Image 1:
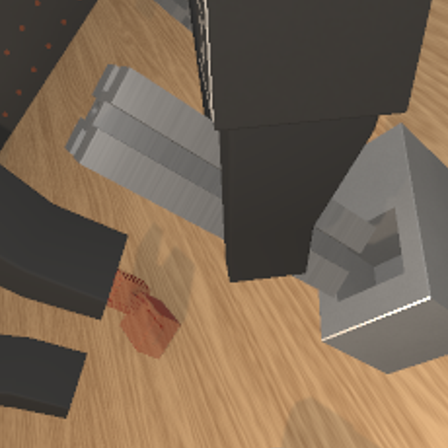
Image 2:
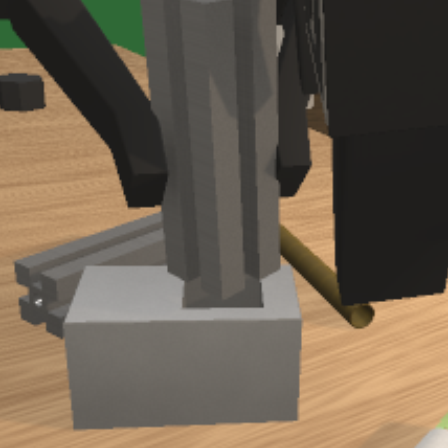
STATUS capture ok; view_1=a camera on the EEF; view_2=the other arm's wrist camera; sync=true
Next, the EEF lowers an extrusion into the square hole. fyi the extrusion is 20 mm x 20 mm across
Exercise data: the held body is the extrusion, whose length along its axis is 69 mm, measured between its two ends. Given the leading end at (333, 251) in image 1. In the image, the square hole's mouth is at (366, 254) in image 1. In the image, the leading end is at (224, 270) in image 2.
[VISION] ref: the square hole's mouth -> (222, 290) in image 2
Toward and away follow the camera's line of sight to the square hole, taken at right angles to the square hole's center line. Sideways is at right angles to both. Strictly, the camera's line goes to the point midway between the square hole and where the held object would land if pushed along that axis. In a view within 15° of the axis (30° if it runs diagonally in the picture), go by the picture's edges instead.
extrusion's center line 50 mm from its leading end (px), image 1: (172, 156)
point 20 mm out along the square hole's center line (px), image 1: (317, 221)
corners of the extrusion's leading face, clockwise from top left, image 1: (333, 208), (376, 227), (333, 298), (296, 271)
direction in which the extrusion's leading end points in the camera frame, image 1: [0.77, 0.37, 0.53]
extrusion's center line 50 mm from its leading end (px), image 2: (213, 77)
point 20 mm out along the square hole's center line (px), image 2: (222, 219)
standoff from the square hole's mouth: 7.8 mm
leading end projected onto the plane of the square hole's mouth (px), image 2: (224, 298)
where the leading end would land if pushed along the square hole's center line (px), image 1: (351, 263)
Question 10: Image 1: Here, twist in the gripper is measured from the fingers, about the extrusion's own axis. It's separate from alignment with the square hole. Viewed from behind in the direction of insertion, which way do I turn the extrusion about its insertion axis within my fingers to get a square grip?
Clockwise
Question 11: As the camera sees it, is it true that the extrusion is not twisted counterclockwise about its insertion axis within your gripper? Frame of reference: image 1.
No
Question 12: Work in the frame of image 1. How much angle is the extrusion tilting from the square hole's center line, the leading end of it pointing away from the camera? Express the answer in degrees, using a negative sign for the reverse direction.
-6
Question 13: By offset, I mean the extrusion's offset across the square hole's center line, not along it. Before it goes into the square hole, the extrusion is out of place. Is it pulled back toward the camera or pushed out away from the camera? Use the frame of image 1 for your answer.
Pushed out
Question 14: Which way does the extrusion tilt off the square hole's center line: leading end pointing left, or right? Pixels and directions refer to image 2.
right
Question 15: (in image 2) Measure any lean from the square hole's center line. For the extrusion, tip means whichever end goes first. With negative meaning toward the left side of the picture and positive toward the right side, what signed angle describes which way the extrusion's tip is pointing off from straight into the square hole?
+3°
